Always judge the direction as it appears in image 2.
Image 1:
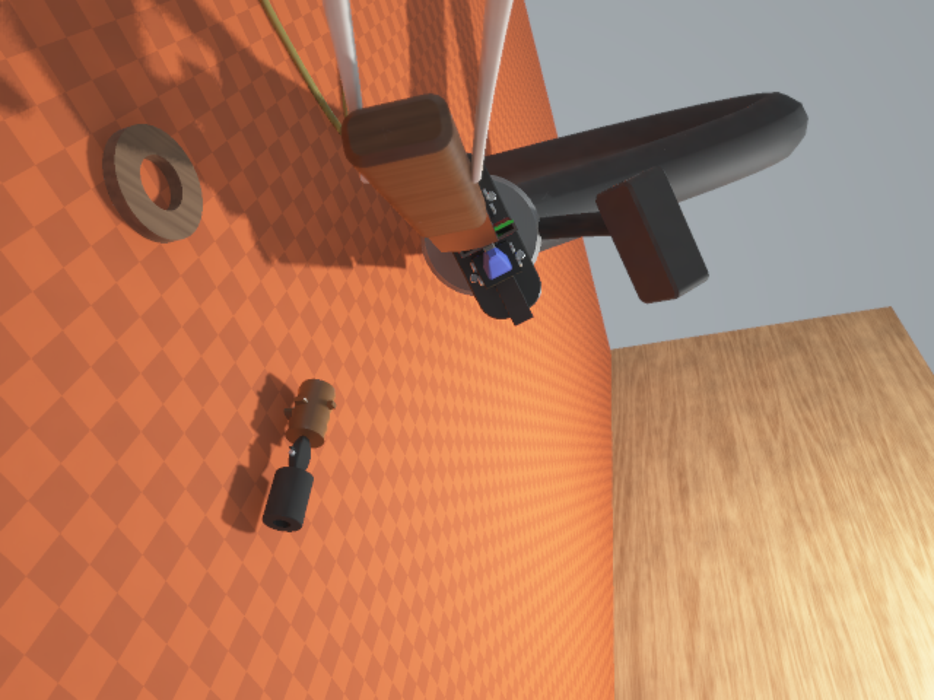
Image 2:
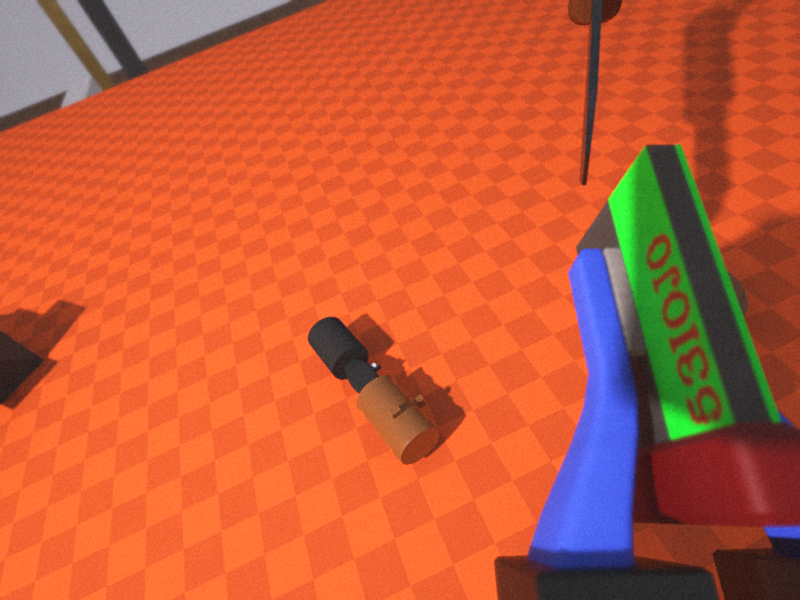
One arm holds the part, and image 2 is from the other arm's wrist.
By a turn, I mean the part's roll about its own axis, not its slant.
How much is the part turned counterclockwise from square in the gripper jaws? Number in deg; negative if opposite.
-8.7
